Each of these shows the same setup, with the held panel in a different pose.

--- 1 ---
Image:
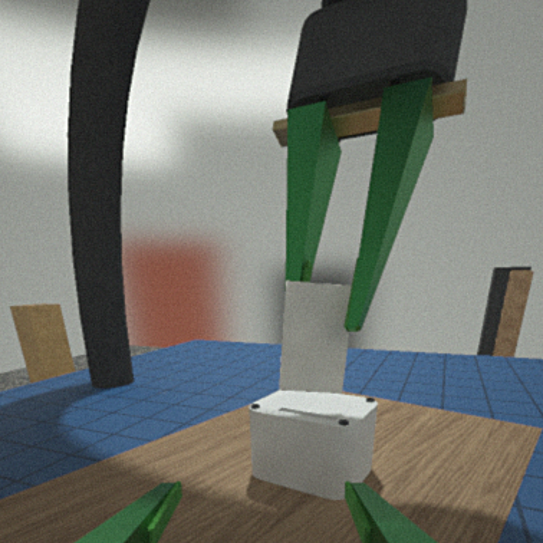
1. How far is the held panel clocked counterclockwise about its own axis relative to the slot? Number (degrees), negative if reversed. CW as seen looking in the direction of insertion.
32

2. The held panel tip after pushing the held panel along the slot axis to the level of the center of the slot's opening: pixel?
(309, 412)

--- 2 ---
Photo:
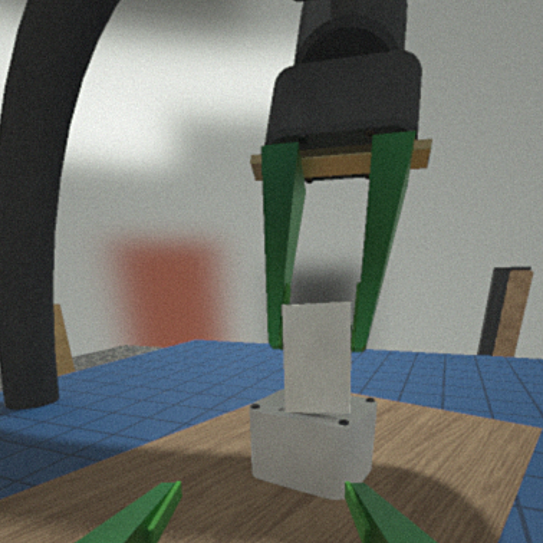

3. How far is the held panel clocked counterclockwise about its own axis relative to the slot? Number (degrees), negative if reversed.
14

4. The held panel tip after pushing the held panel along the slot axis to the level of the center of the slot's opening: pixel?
(317, 418)

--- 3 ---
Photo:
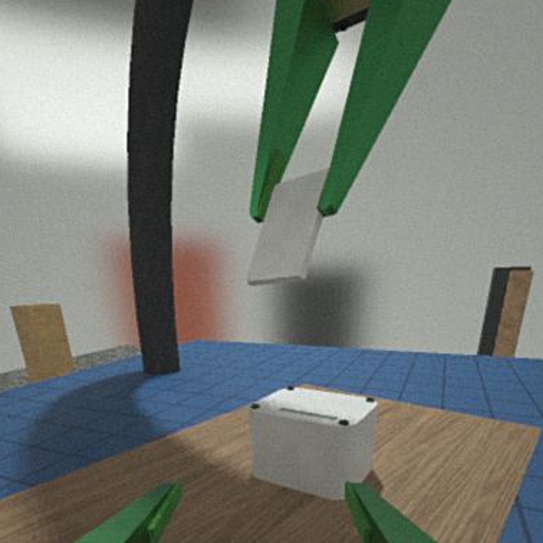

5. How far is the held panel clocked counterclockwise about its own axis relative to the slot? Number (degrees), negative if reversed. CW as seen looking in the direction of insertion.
-10

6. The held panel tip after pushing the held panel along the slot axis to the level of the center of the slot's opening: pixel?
(275, 414)

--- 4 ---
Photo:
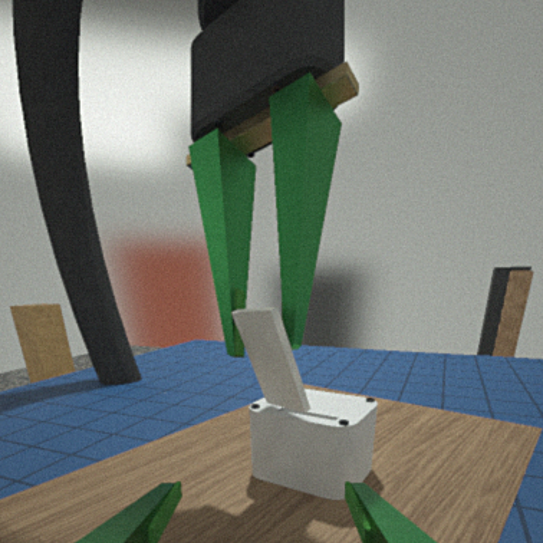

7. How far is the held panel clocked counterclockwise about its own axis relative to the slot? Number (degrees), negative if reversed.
-21

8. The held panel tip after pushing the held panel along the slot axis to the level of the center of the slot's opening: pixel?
(287, 412)
